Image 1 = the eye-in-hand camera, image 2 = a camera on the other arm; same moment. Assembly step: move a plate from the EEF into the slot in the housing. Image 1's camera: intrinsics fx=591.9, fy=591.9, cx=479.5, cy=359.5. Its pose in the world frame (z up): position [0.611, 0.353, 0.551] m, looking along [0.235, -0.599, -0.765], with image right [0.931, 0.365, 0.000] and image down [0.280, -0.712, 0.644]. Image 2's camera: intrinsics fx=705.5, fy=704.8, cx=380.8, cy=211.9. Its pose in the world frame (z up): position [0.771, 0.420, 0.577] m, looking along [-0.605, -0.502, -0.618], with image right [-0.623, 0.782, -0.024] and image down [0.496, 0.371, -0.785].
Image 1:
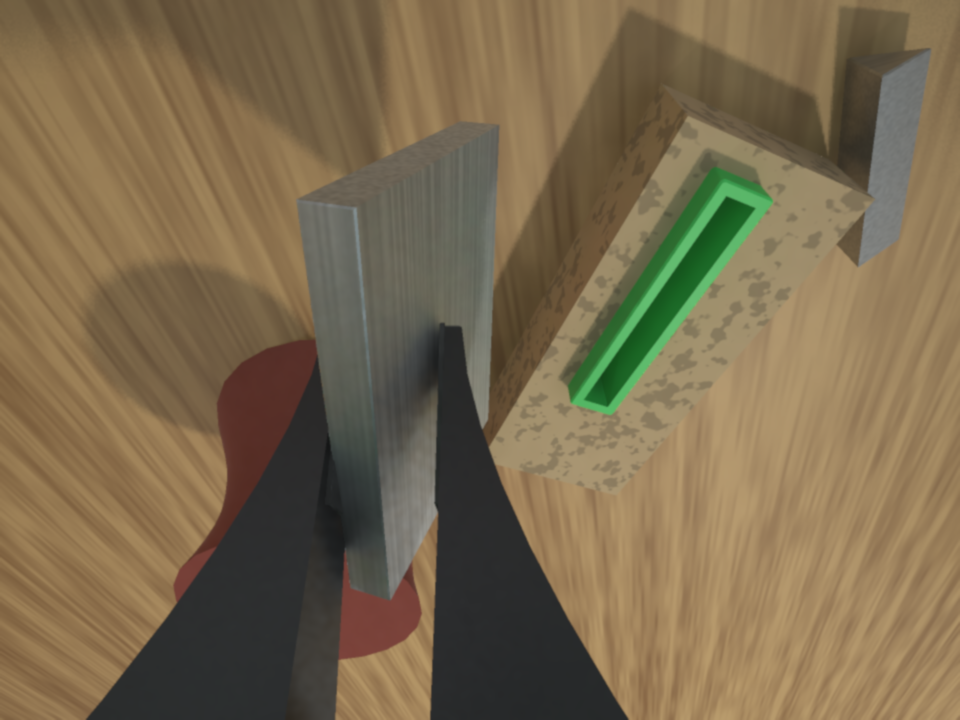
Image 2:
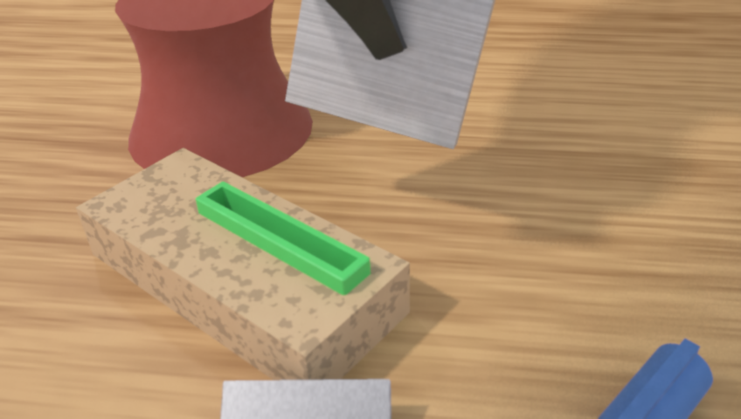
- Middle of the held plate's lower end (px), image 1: (476, 289)
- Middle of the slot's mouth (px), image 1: (658, 316)
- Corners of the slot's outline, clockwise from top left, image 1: (726, 195), (756, 208), (607, 407), (583, 400)
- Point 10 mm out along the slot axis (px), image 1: (670, 346)
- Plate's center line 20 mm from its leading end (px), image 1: (431, 344)
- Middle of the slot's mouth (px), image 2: (277, 225)
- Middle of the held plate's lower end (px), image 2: (370, 123)
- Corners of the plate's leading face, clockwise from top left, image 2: (285, 101), (292, 98), (456, 145), (453, 149)
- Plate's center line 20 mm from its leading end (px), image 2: (384, 58)
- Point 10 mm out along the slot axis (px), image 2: (273, 197)
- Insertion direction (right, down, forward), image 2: [0.02, 0.79, 0.62]
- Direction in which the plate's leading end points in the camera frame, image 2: [-0.21, 0.90, 0.38]
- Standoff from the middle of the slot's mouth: 14.0 mm
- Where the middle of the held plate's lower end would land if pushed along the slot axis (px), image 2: (371, 161)
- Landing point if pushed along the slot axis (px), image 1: (476, 248)
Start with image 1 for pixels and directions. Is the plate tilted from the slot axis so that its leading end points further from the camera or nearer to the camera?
Further
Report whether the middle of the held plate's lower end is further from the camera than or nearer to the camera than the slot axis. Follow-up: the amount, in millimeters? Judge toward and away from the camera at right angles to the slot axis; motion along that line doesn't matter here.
25.4 mm nearer
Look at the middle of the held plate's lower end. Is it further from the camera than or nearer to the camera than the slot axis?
Nearer
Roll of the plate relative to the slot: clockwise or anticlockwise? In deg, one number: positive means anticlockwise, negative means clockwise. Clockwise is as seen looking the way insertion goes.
+21
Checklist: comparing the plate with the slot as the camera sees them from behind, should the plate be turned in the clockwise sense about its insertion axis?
Yes
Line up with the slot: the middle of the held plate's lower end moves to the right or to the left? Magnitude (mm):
31.7 mm right
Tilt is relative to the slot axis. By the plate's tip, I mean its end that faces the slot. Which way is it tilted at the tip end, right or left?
right
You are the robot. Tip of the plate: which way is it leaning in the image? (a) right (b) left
a
